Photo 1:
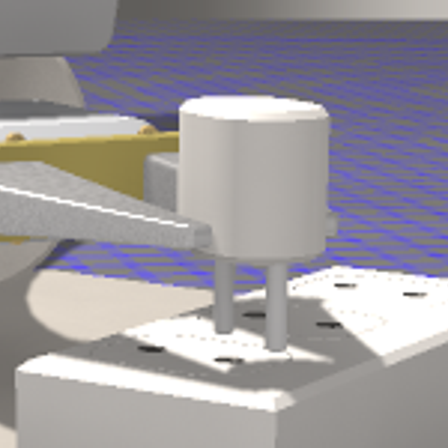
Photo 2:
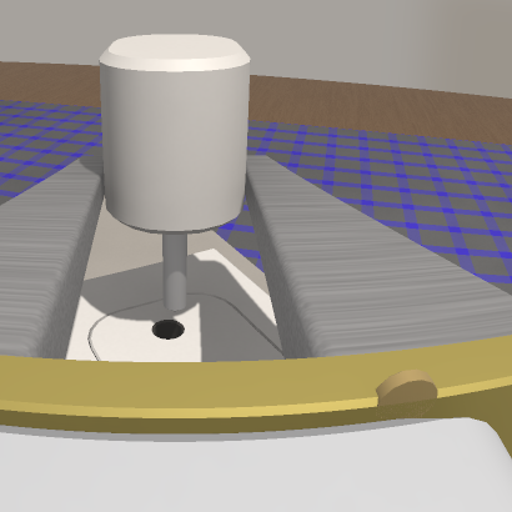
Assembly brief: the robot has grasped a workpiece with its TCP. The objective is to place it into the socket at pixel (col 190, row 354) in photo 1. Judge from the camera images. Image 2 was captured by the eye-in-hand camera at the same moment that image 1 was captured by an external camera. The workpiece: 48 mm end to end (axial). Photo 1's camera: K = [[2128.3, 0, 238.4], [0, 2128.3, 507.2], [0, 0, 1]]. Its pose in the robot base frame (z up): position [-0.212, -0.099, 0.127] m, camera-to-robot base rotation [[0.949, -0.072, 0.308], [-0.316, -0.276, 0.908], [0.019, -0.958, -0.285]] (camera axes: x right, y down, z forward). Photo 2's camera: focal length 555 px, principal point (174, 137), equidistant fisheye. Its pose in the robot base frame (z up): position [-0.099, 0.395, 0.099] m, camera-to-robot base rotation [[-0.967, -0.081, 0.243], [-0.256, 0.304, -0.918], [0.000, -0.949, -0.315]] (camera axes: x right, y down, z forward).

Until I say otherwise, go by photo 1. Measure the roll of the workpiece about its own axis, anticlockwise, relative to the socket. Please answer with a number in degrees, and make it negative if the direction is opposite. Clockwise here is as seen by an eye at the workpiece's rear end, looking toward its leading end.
-26

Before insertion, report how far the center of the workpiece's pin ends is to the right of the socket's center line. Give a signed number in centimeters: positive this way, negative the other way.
1.21

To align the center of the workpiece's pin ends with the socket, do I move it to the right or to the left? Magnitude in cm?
Left, 1.21 cm

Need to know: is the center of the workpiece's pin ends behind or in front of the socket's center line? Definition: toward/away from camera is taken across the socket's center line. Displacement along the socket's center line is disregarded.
In front

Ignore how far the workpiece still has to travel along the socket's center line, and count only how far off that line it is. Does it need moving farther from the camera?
Yes.

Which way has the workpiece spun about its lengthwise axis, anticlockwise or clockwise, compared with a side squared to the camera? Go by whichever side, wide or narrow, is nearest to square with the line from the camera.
Anticlockwise

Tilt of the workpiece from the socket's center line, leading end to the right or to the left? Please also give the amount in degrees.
0°

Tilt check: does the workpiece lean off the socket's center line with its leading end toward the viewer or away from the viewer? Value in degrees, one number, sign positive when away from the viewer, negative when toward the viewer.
0
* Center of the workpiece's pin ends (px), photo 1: (249, 341)
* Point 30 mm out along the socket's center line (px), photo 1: (191, 211)
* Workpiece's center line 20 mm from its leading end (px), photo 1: (251, 243)
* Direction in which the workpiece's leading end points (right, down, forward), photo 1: [-0.02, 0.96, 0.28]
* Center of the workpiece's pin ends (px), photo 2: (174, 279)
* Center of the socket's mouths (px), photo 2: (190, 357)
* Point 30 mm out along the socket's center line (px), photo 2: (193, 212)
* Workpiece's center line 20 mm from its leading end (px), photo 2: (174, 190)
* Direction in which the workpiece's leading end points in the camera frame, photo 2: [0.00, 0.95, 0.31]
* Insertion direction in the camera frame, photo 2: [0.00, 0.95, 0.31]
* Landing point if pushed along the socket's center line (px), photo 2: (174, 302)
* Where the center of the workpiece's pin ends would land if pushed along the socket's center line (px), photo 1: (248, 369)

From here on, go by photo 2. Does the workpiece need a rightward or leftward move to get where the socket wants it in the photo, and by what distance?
Rightward, 3.2 mm

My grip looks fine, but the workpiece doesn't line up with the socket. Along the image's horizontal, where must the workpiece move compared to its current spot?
To the right of it.
